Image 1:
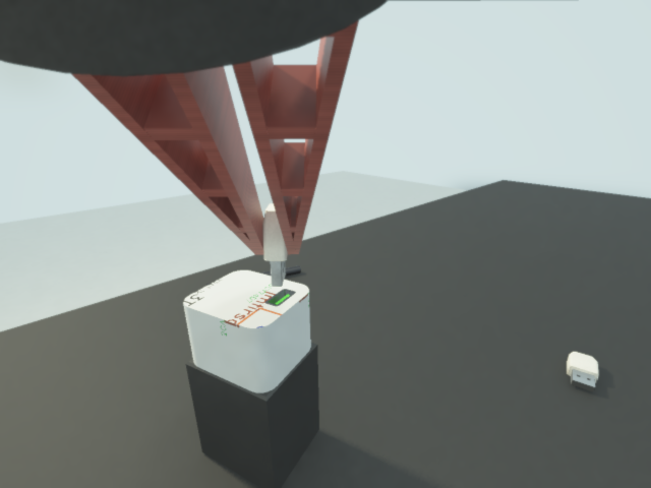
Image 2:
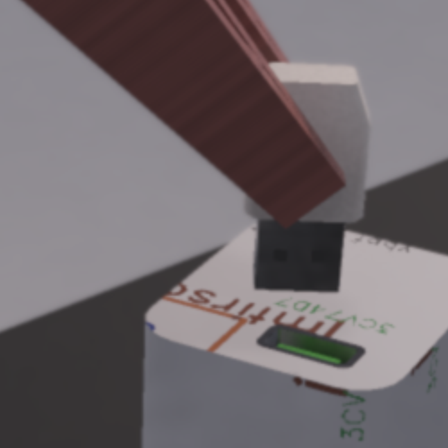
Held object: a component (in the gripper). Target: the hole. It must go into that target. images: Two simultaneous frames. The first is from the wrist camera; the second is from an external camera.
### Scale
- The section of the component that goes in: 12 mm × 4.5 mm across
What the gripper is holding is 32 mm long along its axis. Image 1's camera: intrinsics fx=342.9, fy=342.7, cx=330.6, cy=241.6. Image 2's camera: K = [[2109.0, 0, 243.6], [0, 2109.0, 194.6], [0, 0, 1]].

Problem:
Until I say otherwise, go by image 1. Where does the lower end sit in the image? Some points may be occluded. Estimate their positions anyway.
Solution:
(278, 280)
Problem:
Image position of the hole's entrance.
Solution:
(280, 297)
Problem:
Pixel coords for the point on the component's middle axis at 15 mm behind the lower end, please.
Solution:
(277, 247)
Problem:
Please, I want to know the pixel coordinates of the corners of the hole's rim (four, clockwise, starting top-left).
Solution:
(267, 302), (284, 289), (293, 292), (277, 305)
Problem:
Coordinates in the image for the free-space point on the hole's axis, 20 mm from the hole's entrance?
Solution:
(278, 255)
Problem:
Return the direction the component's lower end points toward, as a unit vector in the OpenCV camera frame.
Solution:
[-0.01, 0.94, 0.33]
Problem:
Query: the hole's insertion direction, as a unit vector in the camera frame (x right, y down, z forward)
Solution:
[0.00, 0.94, 0.35]
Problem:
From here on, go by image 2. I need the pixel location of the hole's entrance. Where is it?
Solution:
(310, 346)
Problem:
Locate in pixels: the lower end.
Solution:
(295, 284)
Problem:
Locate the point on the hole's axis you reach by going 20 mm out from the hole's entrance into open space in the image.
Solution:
(318, 218)
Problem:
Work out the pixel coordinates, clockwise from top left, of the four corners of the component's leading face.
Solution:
(252, 275), (337, 278), (339, 294), (253, 291)
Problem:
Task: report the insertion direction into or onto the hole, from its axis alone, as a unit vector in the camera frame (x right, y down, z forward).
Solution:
[-0.04, 0.91, 0.42]
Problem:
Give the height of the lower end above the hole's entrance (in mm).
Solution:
9.7 mm
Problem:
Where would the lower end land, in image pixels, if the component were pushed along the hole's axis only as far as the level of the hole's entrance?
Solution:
(292, 345)
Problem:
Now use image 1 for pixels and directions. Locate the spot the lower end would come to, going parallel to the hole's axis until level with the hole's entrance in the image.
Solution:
(280, 300)
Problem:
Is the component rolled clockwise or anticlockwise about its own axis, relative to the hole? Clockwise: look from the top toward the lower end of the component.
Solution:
Anticlockwise
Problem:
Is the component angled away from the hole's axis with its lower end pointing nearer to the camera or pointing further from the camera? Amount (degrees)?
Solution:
Nearer, 1 deg
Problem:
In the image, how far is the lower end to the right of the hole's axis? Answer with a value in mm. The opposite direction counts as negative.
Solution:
-0.4
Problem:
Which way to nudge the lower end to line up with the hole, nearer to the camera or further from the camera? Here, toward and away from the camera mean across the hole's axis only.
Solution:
Further
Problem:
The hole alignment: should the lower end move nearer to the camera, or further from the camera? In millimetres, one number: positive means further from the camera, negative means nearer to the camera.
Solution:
2.6
